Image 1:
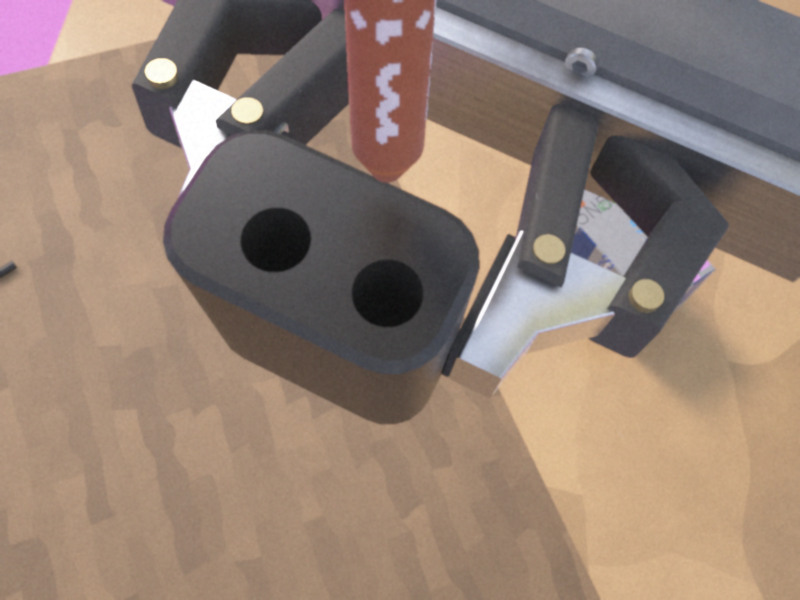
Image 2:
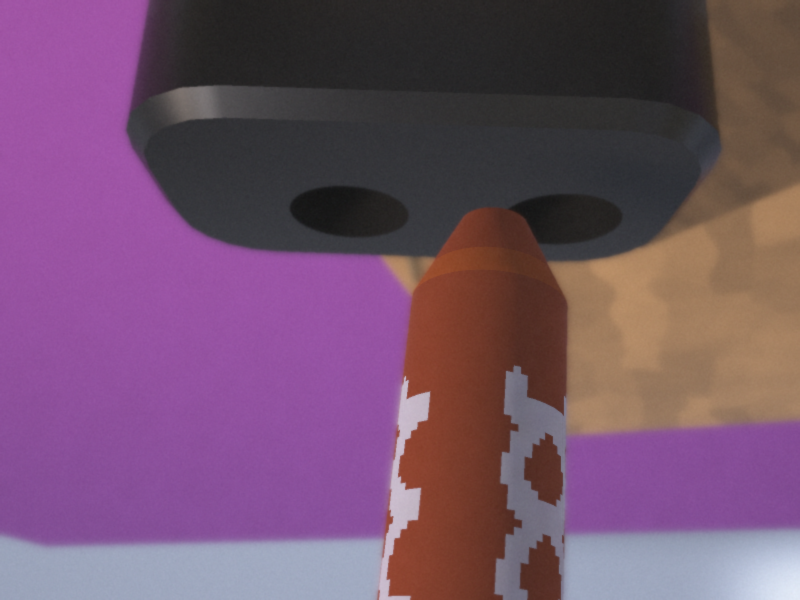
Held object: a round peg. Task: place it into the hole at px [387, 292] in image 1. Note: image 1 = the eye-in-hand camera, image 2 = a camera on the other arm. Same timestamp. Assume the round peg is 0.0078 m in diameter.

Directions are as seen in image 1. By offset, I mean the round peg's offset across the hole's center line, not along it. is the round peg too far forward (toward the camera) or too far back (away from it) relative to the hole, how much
too far back, 12.6 mm
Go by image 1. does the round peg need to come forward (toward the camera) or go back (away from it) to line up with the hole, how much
forward, 12.6 mm
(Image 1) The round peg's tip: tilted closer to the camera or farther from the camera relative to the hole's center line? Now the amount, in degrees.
Closer, 9°
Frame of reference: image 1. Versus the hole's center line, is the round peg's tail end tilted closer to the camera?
No
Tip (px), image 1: (387, 169)
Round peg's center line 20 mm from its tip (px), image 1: (389, 34)
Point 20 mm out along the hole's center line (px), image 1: (389, 220)
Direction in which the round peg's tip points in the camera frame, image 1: [-0.02, 0.46, 0.89]
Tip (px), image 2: (493, 226)
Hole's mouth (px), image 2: (560, 220)
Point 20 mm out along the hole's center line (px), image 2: (568, 523)
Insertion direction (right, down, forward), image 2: [0.04, -0.95, 0.32]
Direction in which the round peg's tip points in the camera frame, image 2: [0.11, -0.89, 0.45]
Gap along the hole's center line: 5.7 mm
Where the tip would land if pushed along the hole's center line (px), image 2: (494, 131)
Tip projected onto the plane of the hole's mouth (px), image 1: (386, 192)
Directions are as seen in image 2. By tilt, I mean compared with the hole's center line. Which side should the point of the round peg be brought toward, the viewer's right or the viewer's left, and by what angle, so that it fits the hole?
The viewer's left, 3°
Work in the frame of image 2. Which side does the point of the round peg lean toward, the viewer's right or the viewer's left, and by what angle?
The viewer's right, 3°
